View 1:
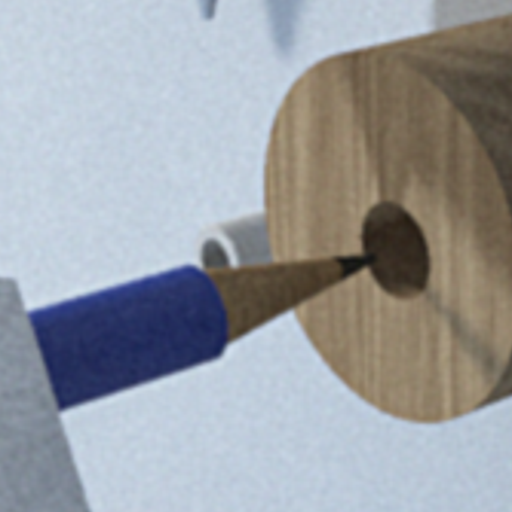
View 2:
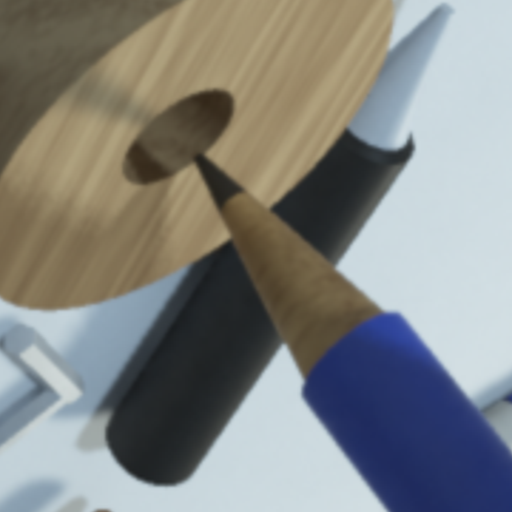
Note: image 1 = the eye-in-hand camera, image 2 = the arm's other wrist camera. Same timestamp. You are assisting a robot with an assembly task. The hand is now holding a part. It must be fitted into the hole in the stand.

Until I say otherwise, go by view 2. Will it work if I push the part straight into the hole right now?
Yes. It's lined up and straight, so slide it straight in.
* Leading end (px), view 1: (374, 257)
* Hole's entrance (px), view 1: (394, 251)
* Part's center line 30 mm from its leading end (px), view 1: (140, 331)
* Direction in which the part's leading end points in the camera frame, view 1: [0.84, -0.25, 0.48]
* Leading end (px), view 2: (198, 157)
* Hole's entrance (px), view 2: (179, 136)
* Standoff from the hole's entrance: 2.7 mm
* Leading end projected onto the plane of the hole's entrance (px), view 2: (181, 135)
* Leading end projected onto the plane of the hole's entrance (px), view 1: (393, 251)
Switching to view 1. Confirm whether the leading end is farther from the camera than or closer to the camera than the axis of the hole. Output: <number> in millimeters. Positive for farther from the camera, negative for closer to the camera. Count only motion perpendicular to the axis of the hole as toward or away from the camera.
+0.2
